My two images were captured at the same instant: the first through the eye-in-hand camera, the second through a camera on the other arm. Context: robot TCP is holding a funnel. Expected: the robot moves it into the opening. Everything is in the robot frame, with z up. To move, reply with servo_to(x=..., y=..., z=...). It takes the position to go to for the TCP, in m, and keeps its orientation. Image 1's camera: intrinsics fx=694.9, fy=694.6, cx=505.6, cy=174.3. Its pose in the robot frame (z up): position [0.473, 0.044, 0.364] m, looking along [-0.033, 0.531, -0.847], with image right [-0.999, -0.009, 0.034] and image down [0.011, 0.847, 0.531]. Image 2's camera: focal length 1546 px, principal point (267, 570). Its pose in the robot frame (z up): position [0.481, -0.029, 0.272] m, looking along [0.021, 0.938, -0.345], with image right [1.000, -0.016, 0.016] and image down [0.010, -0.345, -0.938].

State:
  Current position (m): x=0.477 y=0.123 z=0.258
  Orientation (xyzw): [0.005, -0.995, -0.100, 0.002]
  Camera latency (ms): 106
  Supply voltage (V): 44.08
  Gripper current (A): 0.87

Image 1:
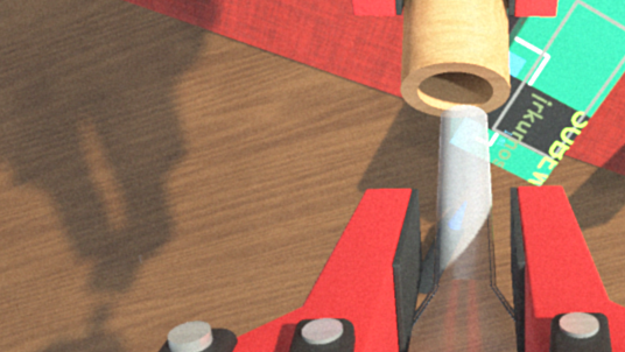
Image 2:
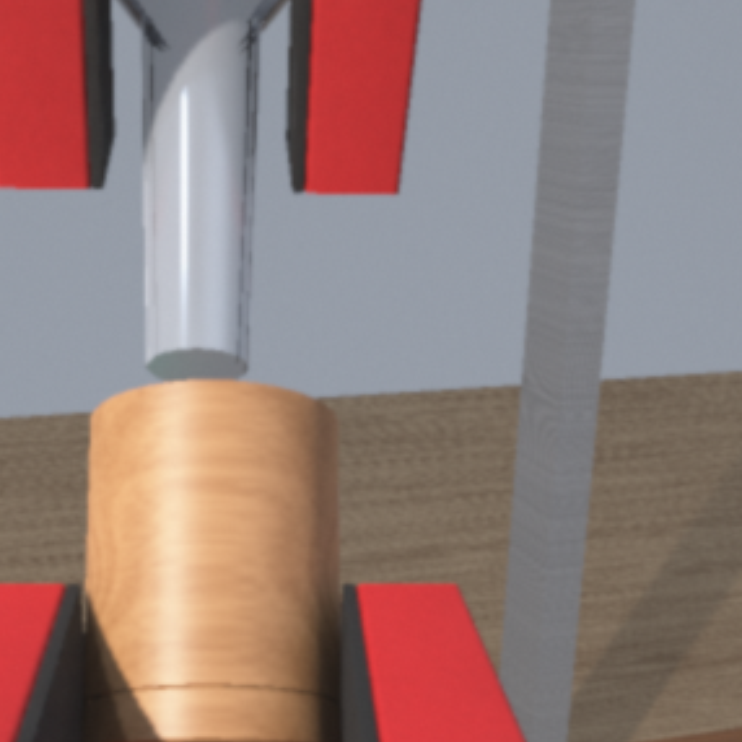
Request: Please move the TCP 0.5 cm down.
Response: servo_to(x=0.477, y=0.123, z=0.253)
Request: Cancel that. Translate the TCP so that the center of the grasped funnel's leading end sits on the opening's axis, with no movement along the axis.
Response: servo_to(x=0.479, y=0.123, z=0.258)
